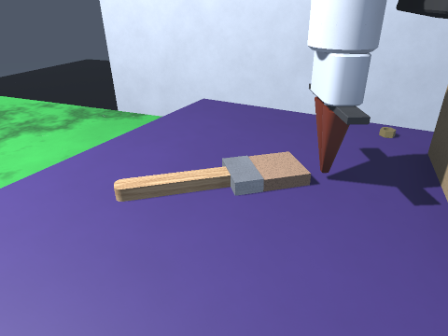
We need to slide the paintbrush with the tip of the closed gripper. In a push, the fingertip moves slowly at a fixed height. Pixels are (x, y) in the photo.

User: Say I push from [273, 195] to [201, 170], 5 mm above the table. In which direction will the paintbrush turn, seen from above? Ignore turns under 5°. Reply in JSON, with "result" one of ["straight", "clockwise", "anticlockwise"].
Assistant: {"result": "clockwise"}
